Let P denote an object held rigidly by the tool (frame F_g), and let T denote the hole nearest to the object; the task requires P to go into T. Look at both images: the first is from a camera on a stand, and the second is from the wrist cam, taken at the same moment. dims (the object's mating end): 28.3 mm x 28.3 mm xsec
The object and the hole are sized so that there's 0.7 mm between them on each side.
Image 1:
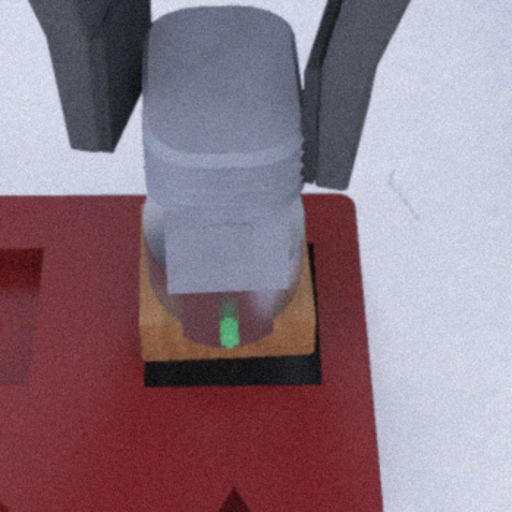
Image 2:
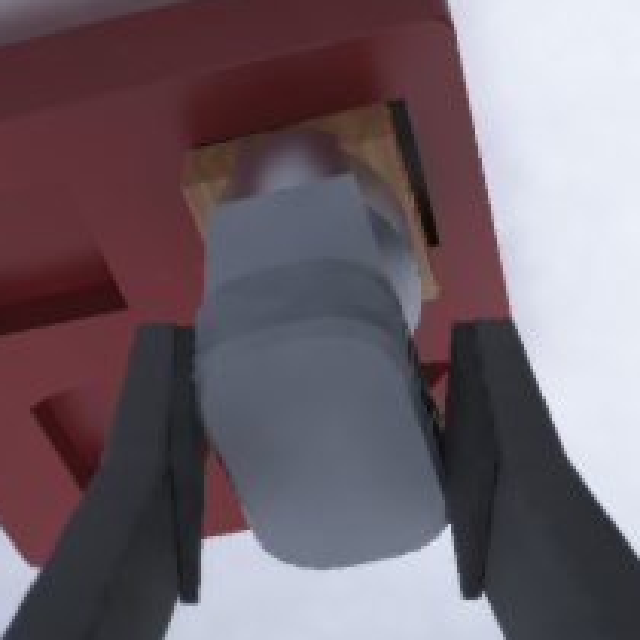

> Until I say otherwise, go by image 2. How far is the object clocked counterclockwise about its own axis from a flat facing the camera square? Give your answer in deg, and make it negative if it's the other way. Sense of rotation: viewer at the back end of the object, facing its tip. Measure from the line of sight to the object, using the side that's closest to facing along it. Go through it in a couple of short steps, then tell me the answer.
Across its tip, its midline runs from x=221, y=224 to x=403, y=179
Square to the camera, that would run from x=217, y=208 to x=406, y=196
So it's rolled about 13° counterclockwise
Answer: 13
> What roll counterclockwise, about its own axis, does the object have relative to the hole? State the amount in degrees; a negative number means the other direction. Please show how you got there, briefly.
Across its tip, its midline runs from x=221, y=224 to x=403, y=179
Matched to the hole, that would run from x=220, y=222 to x=404, y=182
So it's rolled about 2° counterclockwise
Answer: 2
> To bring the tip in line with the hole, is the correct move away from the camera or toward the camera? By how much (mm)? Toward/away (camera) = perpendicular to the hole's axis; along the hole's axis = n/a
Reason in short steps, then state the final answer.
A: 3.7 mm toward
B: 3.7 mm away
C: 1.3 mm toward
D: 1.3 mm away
Image 2: tip at x=311, y=202, hole at x=321, y=198
Image 1: tip at x=225, y=297, hole at x=232, y=311
Let g be the gap along the axis, d the offset away from image 2's camera, and s the offset to the right in image 2
s ≈ -1.5 mm
In image 2 it looks 0.5 mm out along the axis: 0.69 g + 0.72 d = 0.5
In image 1 it looks 2.4 mm out along the axis: 0.56 g - 0.82 d - 0.11 s = 2.4
Solving: g = 2.1 mm, d = -1.3 mm
Answer: D
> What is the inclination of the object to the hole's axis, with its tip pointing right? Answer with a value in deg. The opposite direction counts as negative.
2
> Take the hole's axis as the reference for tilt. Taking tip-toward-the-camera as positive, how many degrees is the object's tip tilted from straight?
-8 degrees
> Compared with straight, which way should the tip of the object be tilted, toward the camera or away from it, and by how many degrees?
Toward the camera, 8°
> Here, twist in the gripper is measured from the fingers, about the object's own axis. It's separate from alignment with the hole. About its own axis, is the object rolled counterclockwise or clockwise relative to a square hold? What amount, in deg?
16° counterclockwise
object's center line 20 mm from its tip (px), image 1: x=223, y=214
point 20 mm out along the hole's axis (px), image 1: x=232, y=241
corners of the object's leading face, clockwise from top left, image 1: x=147, y=246, x=295, y=240, x=309, y=354, x=146, y=361
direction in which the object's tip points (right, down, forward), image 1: [-0.02, 0.77, 0.63]
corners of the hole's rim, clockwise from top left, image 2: x=192, y=146, x=404, y=97, x=440, y=245, x=248, y=286
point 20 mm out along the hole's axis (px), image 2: x=333, y=301
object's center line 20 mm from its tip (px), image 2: x=317, y=293
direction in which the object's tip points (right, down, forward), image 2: [-0.01, -0.58, 0.82]
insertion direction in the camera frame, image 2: [-0.05, -0.68, 0.73]
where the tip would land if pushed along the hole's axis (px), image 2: x=310, y=192
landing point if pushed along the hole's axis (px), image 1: x=225, y=304
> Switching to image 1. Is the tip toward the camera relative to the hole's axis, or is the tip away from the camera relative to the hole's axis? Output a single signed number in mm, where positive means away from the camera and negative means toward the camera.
1.5
